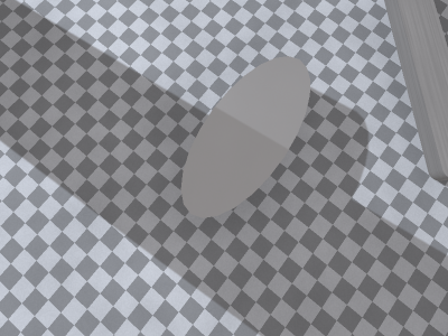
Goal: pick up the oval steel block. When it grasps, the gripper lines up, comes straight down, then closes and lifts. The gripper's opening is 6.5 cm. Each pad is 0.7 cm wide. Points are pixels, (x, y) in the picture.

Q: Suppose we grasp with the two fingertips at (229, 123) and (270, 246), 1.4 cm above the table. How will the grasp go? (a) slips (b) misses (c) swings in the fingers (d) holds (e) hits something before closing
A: e
